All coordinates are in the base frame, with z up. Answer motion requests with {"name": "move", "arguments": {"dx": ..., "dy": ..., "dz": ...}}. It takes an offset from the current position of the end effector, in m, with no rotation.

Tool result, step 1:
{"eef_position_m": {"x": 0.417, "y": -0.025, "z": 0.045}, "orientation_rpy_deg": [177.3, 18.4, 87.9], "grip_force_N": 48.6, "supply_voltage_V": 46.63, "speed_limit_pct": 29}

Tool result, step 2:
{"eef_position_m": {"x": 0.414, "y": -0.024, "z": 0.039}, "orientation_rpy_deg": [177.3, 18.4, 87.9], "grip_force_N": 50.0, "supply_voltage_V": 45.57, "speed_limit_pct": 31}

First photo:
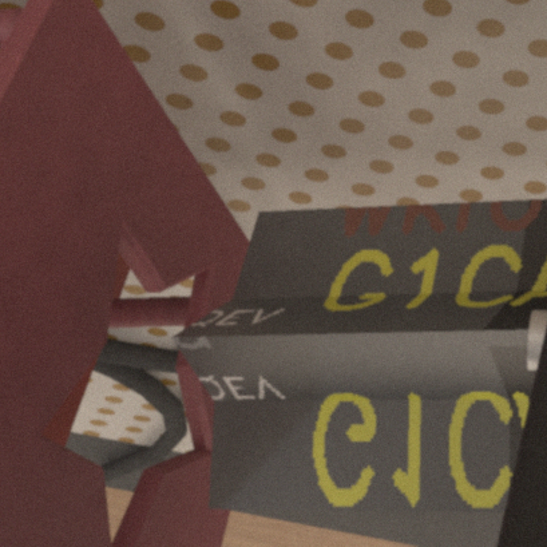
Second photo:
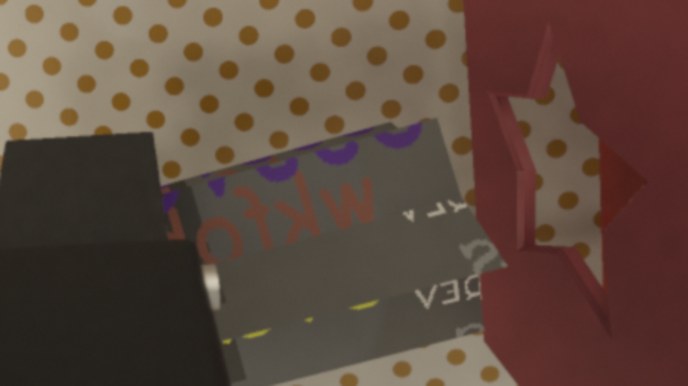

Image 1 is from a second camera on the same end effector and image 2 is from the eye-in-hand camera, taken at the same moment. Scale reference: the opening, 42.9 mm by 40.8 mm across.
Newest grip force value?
50.0 N
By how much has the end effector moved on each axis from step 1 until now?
{"x": -0.003, "y": 0.001, "z": -0.006}
